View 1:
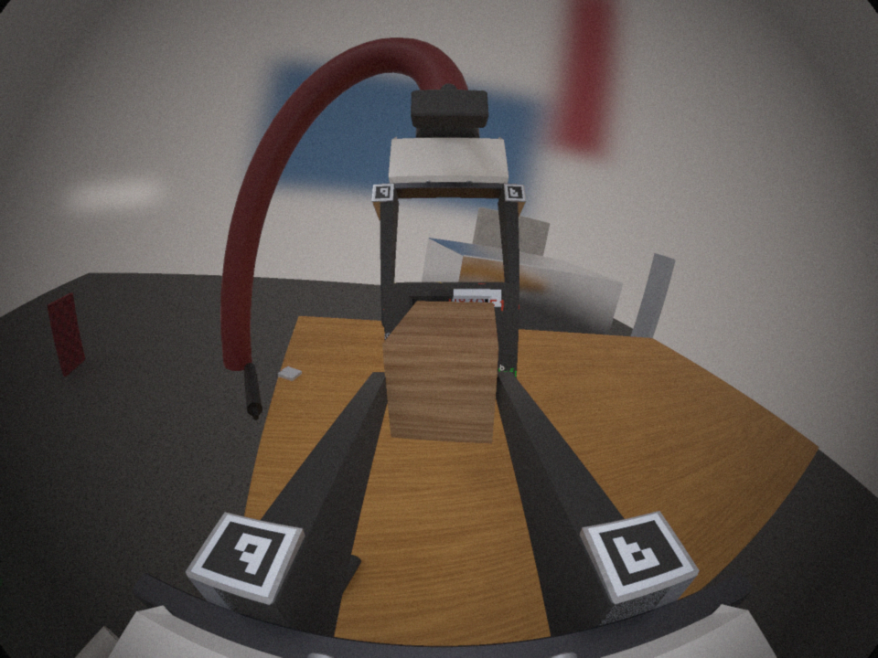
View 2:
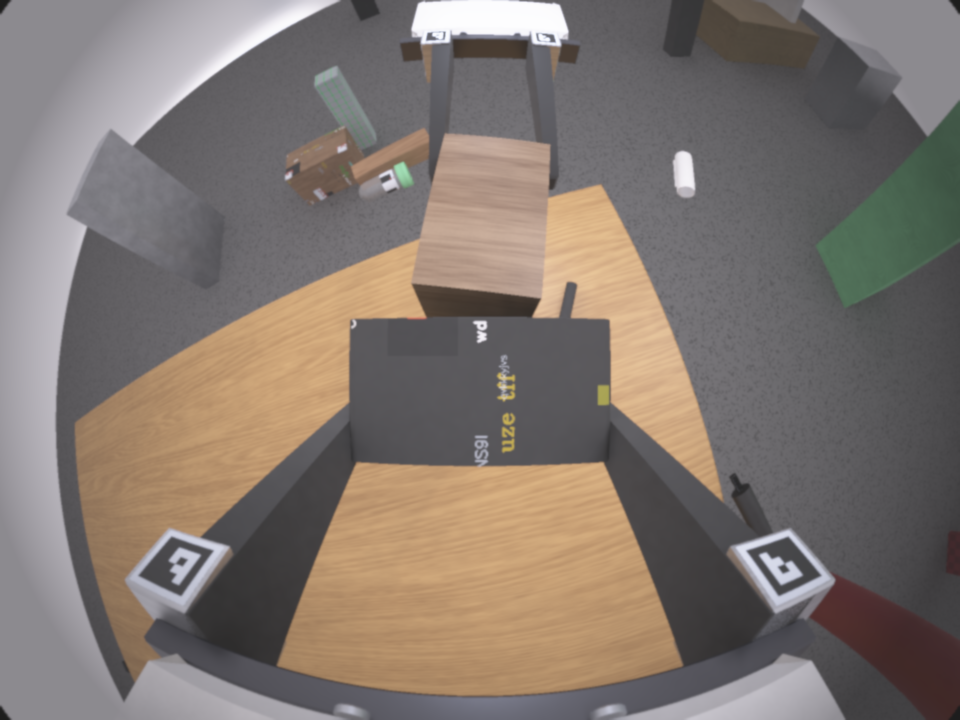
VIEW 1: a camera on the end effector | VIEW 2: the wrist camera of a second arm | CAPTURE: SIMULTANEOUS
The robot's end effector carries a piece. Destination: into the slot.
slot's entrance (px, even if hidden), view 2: [482, 329]

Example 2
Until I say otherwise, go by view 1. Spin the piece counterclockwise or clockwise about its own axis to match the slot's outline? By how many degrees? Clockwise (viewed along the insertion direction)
0°
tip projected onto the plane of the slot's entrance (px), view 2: [475, 328]
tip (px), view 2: [476, 310]
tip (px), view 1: [454, 338]
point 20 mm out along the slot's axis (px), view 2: [482, 281]

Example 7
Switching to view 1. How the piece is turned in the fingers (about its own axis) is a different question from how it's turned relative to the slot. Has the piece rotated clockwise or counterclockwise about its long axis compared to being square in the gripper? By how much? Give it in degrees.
1° counterclockwise
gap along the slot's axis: 7.6 mm

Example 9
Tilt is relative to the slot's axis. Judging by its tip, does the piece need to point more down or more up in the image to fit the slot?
down

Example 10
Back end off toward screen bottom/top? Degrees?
Toward screen bottom, 9°
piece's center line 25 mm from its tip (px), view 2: [483, 256]
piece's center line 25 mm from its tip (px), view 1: [451, 353]

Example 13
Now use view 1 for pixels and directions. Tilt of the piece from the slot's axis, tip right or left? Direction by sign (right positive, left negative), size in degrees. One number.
7

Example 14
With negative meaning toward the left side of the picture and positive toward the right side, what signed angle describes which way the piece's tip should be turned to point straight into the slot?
-7°

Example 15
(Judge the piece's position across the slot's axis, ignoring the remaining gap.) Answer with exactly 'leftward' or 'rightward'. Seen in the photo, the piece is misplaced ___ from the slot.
rightward

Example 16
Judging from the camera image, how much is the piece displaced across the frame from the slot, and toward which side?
2.6 mm toward the right
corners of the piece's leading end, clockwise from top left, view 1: [416, 301], [493, 302], [490, 372], [419, 370]
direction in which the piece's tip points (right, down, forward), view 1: [0.13, -0.31, 0.94]
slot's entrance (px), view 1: [450, 336]
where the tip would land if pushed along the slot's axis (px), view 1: [454, 335]
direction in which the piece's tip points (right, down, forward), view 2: [-0.12, 0.98, -0.18]
